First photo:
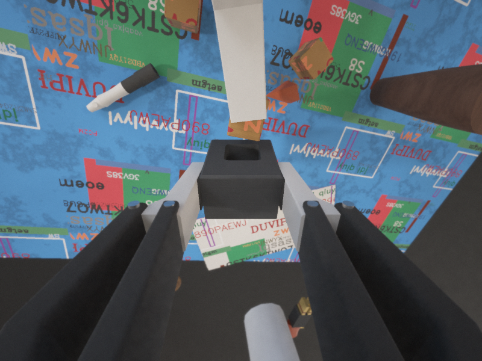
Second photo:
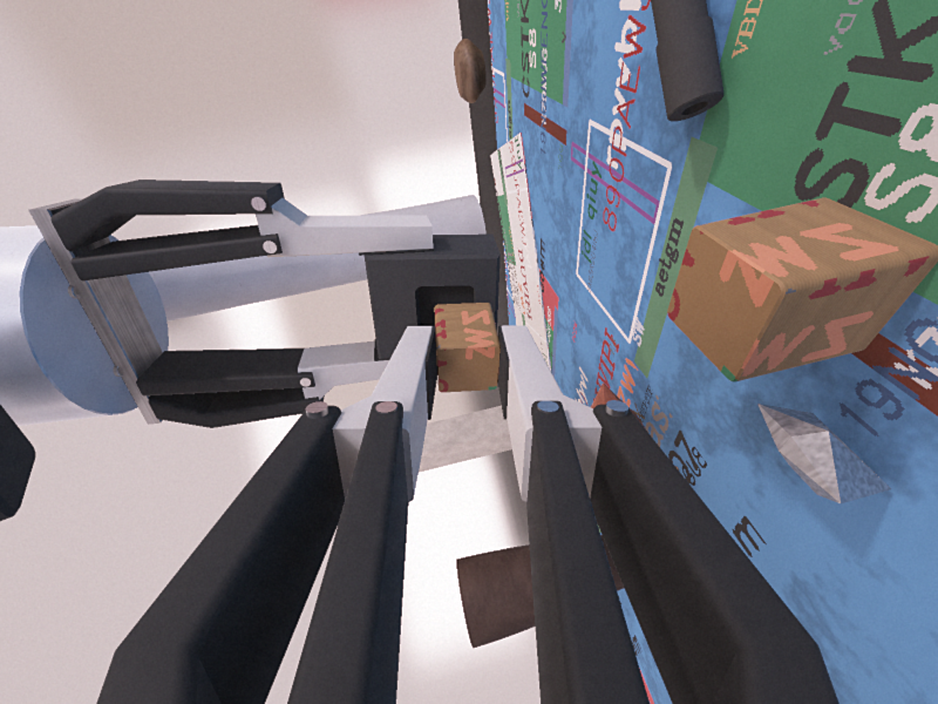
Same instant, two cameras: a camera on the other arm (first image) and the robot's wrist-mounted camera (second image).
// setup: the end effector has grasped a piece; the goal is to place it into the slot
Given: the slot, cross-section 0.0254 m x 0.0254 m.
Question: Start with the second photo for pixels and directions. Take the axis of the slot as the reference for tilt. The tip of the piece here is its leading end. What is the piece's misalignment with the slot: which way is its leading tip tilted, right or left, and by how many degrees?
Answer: Left, 3.1 degrees
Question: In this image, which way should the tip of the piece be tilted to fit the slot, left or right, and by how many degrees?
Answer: Right, 3.1 degrees
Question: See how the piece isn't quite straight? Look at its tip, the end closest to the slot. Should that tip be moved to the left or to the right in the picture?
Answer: Right
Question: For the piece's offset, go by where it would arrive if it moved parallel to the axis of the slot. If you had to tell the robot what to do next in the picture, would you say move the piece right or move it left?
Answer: I'd say move it left.
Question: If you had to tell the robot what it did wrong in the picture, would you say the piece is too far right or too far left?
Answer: I'd say it's too far right.
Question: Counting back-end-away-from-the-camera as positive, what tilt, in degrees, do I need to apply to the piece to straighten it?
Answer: -11.0 degrees
